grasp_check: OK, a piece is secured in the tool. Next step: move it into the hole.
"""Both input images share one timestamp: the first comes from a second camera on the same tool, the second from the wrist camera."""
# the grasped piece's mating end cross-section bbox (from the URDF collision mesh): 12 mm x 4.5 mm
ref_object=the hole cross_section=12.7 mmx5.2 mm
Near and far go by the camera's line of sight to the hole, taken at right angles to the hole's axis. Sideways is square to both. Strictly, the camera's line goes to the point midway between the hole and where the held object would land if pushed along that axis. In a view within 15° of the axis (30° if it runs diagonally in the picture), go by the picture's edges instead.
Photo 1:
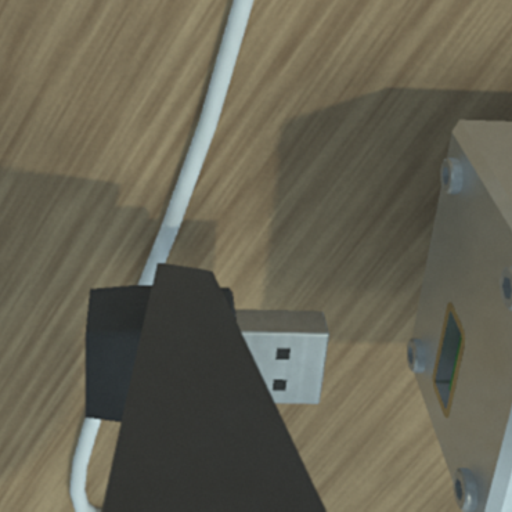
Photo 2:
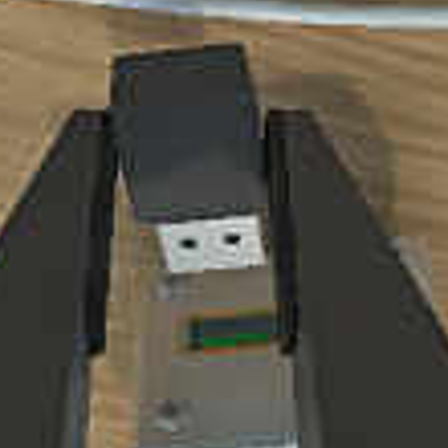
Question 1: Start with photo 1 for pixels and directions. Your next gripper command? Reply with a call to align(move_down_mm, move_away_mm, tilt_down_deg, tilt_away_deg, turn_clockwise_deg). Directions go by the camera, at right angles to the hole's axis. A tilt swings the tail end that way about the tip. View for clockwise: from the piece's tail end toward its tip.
align(-0.1, 0.2, 0, 0, 0)
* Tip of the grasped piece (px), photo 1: (321,357)
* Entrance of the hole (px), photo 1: (448,360)
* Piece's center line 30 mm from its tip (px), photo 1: (95,352)
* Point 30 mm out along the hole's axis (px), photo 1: (224,353)
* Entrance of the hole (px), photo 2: (232,331)
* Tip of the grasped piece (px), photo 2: (216,256)
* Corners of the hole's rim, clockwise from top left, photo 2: (185,320), (278,312), (280,342), (185,350)
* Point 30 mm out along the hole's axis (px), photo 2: (202,186)
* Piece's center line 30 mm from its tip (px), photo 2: (179,81)
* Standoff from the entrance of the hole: 1.7 cm
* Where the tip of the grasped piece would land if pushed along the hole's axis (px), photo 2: (232,332)
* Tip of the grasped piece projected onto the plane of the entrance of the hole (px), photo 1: (448,361)
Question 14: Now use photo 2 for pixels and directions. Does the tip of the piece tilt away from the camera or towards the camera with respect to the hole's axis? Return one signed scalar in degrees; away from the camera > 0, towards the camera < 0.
0
